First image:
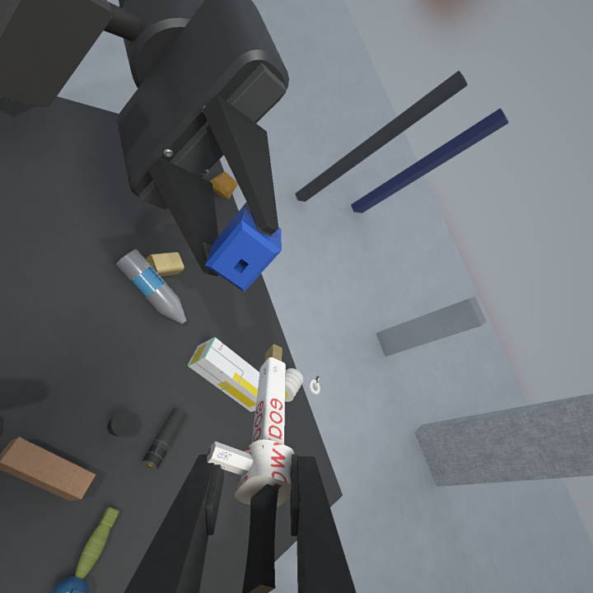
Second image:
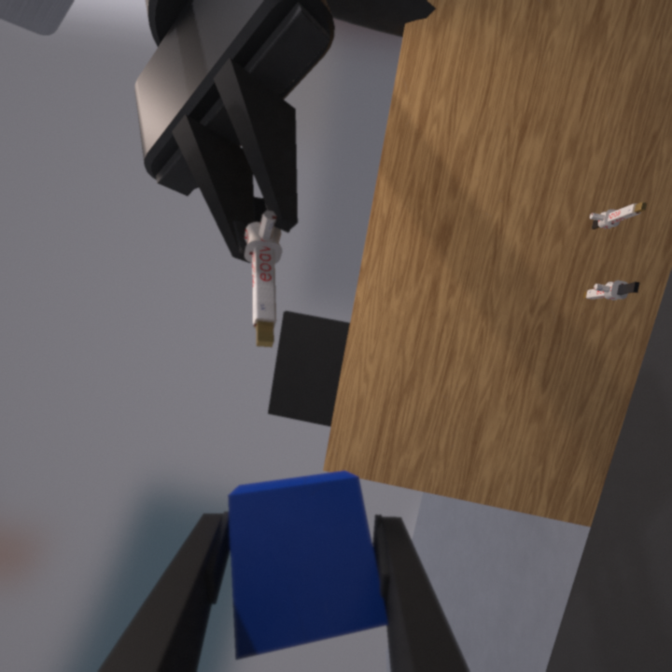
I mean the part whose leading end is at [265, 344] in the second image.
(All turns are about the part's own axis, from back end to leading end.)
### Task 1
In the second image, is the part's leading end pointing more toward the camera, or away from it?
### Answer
Toward

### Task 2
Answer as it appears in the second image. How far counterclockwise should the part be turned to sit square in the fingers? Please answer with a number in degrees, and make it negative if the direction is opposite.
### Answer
-30

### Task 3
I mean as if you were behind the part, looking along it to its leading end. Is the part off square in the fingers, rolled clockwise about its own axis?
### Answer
Yes

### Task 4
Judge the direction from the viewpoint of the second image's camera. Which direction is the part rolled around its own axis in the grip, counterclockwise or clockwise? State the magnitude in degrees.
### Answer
Counterclockwise, 30°

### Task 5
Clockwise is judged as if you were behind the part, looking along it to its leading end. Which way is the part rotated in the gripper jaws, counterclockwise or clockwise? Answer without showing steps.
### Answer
Clockwise
